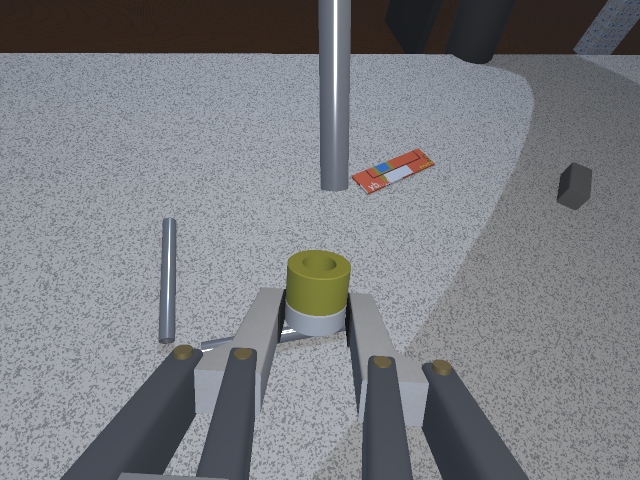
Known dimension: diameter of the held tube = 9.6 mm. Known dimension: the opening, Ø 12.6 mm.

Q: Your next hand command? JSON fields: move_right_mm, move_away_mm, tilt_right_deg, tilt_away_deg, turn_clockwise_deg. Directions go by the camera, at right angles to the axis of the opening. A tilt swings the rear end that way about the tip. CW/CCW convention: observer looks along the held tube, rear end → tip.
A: {"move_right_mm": -2.8, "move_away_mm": -2.5, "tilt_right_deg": 5, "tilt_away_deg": -3, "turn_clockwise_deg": 0}
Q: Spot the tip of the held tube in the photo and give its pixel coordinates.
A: [334, 188]
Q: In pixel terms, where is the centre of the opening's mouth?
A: [319, 263]
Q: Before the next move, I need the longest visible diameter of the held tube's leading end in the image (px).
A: 28 px
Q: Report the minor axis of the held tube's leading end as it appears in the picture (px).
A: 6 px
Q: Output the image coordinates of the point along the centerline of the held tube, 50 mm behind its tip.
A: [334, 23]
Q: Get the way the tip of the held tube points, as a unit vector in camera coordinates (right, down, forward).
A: [0.01, 0.94, 0.34]
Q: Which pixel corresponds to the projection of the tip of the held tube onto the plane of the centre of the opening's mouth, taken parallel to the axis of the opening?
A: [327, 260]
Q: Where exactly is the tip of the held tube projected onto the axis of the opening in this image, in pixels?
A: [326, 189]
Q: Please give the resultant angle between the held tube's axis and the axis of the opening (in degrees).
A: 6°
